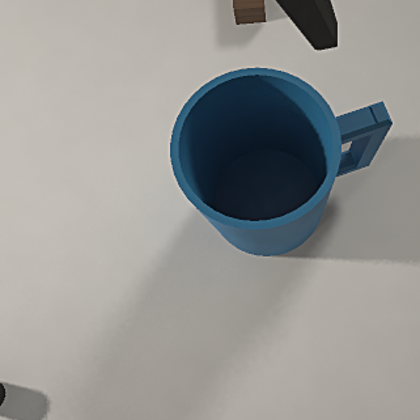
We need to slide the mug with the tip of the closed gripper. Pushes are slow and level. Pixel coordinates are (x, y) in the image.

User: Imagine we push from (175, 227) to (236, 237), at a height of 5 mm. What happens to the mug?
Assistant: It slides, and turns counterclockwise by about 10° (seen from above).
